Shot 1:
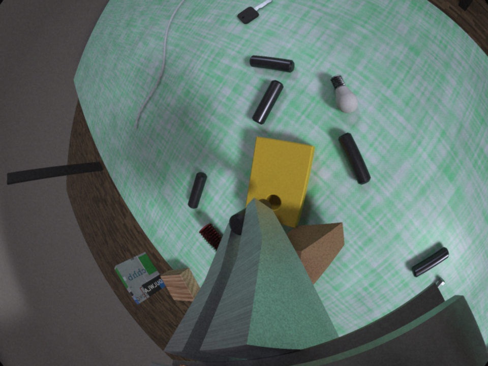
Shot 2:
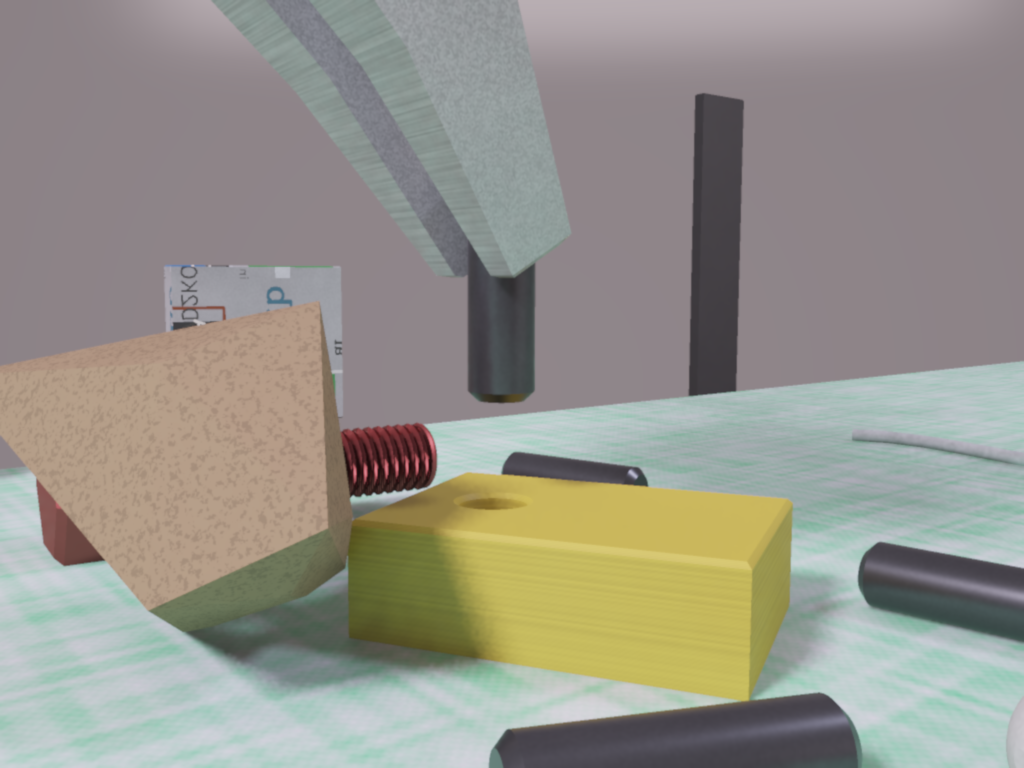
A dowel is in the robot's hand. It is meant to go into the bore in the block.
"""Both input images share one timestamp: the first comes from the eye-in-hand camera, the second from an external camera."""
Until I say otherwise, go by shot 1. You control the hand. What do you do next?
Shift the dowel 1.3 mm to the right and 1.3 mm toward the bottom of the picture. Then guide it straight in.
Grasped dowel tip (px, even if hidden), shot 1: (264, 206)
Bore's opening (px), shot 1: (273, 202)
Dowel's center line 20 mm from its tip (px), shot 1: (254, 213)
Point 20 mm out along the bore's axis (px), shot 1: (265, 208)
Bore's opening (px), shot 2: (493, 500)
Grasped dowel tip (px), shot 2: (501, 400)
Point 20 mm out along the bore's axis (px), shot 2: (493, 403)
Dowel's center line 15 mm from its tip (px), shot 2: (501, 326)
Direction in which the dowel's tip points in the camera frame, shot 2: [0.00, 0.99, 0.11]
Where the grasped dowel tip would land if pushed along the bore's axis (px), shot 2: (500, 499)
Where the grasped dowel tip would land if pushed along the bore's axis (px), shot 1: (271, 200)
